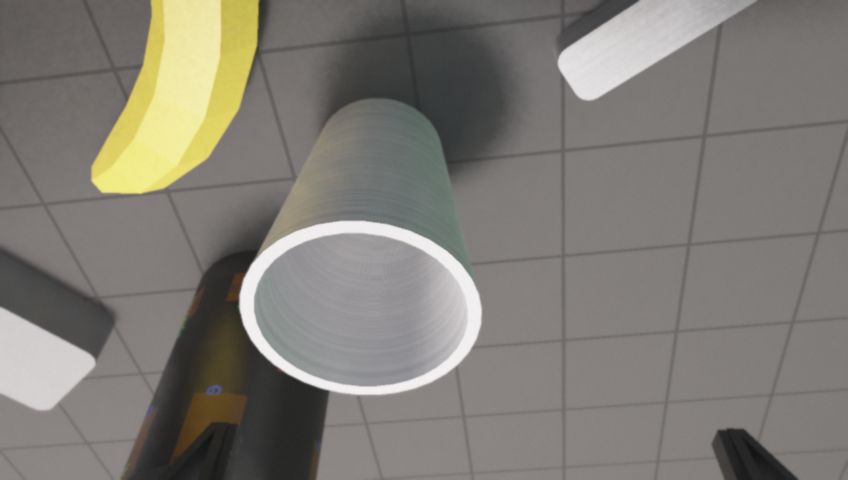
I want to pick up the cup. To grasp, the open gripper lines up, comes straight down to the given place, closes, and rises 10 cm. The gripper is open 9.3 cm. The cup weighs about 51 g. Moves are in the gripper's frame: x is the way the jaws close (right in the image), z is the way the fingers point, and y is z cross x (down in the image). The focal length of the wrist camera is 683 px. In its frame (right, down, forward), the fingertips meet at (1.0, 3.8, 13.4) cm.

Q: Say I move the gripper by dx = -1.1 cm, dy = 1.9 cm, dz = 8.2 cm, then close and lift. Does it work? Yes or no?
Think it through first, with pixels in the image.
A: Open fingertips: (274, 244) and (576, 247)
Their height above the table: 5.8 cm
Way in: a finger hits the cup at (251, 314).
Answer: No

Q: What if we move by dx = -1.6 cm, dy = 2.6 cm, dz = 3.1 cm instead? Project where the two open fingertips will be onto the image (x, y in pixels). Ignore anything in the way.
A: (219, 391) and (582, 396)
